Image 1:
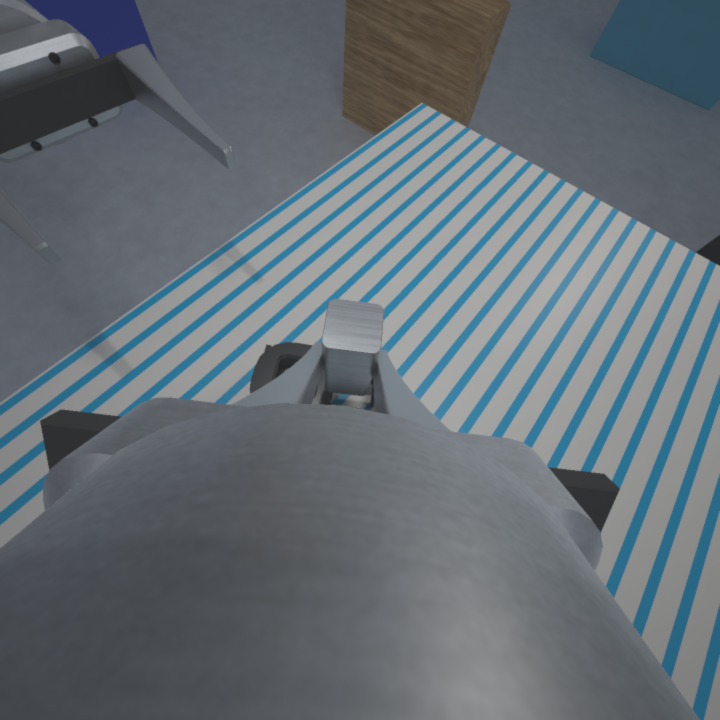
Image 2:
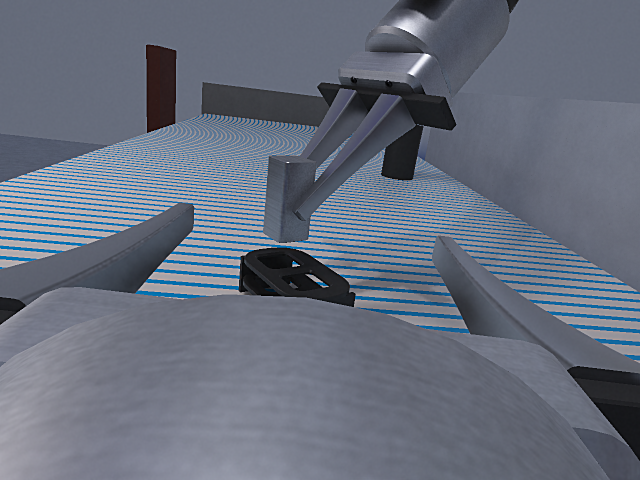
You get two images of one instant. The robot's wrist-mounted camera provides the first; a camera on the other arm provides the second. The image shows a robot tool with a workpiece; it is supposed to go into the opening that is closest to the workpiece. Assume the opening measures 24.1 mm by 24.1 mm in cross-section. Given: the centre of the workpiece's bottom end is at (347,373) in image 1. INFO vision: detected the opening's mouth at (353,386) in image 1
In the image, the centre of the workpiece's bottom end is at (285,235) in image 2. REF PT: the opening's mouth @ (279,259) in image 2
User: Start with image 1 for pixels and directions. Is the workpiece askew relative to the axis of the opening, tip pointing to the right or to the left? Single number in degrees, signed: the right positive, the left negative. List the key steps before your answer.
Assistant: Tip at (347,373)
50 mm back along its center line: (353,325)
If it were straight, that would be at (353,325)
The difference has a component of 0.0 px to the left
At about 2.5 px/mm, that's 0.0 / 2.5 = 0.0 mm
Its top leans asin(0.0 / 50) = 0° that way
So: 0

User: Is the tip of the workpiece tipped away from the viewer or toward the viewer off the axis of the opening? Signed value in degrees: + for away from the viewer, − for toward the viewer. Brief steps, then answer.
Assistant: If it were straight, the workpiece would be seen about 23° from end-on
It's seen about 23° from end-on
Its top leans 23 - 23 = 0°
So: 0
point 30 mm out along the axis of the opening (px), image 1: (357,365)
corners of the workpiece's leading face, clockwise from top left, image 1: (329,351), (371,356), (367,397), (322,391)
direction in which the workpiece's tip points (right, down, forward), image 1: [-0.08, 0.42, 0.90]
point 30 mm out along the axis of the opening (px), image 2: (283,217)
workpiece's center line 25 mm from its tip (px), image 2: (289,198)
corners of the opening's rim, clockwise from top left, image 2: (254,255), (286,251), (303,264), (271,269)
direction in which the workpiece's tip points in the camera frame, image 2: [-0.12, 0.94, 0.32]
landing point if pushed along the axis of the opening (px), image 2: (283,262)
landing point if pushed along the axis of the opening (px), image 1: (346,385)
